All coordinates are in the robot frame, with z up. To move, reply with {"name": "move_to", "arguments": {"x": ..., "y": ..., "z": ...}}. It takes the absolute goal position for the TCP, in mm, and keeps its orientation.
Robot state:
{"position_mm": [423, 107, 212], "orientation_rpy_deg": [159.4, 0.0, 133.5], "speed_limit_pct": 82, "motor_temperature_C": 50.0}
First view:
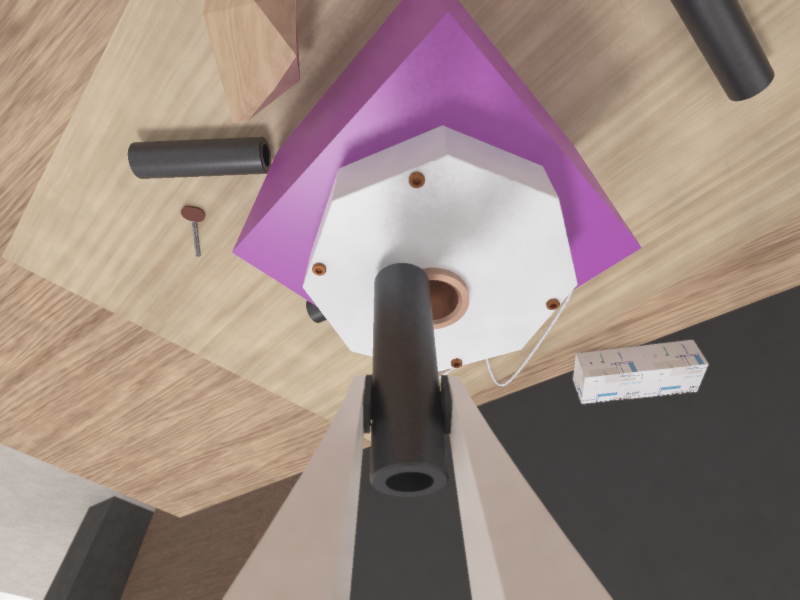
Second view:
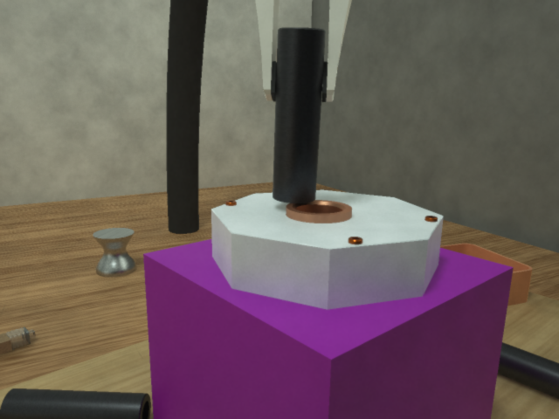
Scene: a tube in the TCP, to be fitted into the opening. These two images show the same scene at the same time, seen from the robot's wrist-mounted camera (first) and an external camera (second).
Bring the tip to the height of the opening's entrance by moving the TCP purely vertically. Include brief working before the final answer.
Now at [423, 107, 212]
Move by [0, 0, -2]
x: 423 + 0 = 423
y: 107 + 0 = 107
z: 212 - 2 = 210
Answer: {"name": "move_to", "arguments": {"x": 423, "y": 107, "z": 210}}
